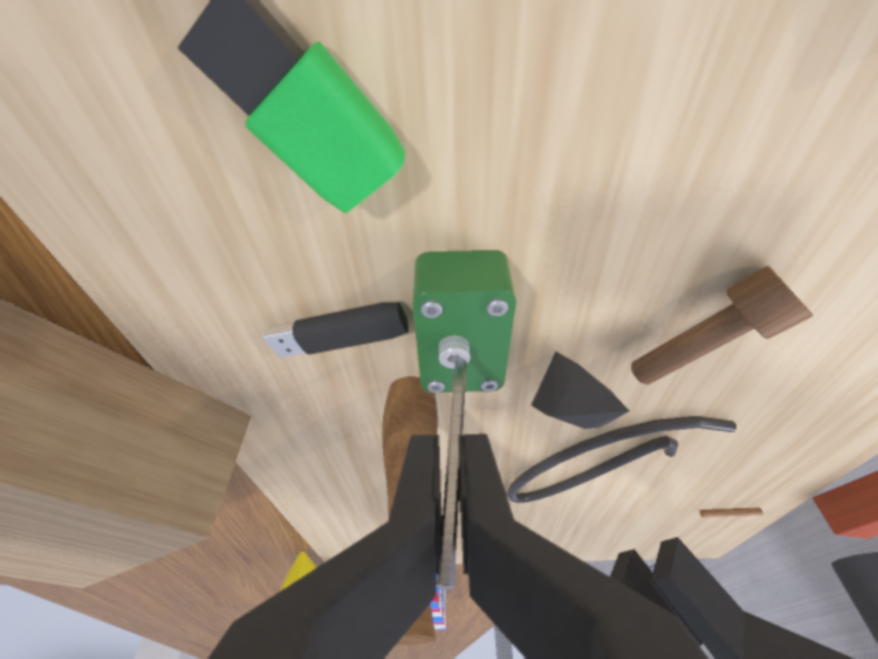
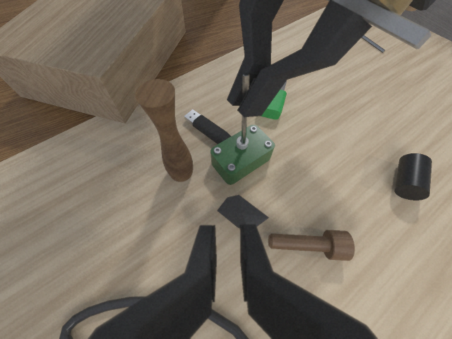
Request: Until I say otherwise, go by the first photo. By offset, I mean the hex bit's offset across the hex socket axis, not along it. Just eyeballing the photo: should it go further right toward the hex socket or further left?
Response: It should go further left.
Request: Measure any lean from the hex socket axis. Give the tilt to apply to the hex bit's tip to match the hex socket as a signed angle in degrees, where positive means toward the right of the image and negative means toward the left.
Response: -6°
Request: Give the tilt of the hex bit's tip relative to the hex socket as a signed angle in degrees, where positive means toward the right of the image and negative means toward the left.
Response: +6°
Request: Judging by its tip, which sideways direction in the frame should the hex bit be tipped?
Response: Left
